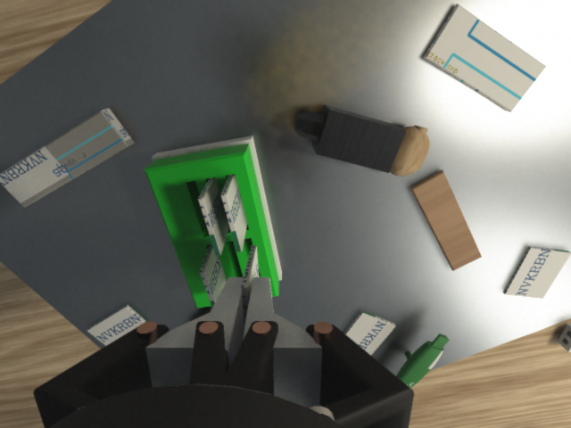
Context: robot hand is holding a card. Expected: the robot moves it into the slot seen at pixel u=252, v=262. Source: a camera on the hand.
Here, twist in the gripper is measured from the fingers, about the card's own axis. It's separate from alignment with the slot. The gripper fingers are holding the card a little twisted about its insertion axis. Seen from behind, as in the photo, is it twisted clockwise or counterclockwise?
Counterclockwise
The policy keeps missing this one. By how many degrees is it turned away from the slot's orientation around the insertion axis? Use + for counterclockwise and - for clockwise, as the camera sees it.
-7°
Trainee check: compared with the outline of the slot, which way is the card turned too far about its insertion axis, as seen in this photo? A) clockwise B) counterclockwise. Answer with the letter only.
A
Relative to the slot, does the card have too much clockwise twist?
Yes.
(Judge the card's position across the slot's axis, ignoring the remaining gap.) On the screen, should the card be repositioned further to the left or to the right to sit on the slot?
It should be repositioned further to the left.
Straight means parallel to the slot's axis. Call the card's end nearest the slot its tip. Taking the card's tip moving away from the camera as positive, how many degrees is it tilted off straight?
7°
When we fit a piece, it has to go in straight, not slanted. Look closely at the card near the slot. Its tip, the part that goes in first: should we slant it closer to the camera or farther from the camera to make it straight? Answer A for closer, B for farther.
A
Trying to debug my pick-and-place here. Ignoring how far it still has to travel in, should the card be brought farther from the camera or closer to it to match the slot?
Farther
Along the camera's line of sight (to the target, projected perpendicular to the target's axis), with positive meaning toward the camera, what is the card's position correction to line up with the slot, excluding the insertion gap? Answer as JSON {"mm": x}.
{"mm": -5}
